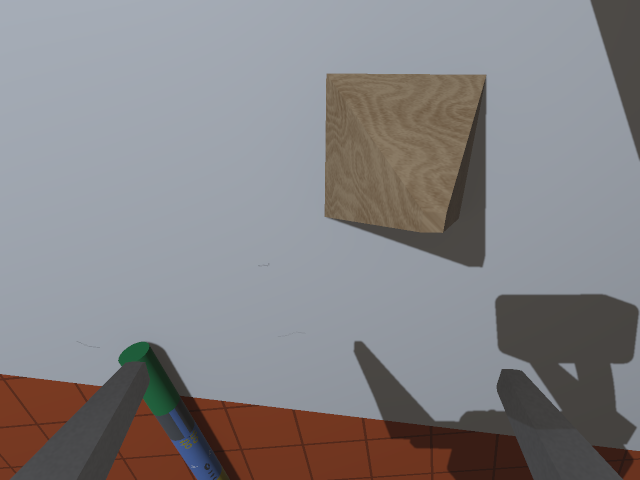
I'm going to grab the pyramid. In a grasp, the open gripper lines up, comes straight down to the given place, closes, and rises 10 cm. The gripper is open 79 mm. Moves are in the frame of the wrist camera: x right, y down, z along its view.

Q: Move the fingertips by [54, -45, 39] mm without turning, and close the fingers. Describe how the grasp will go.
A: It's held firmly, and lifts cleanly.

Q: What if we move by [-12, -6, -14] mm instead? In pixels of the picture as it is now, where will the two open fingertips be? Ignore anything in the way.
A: [55, 362] and [471, 371]

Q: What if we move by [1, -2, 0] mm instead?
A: [151, 363] and [502, 370]
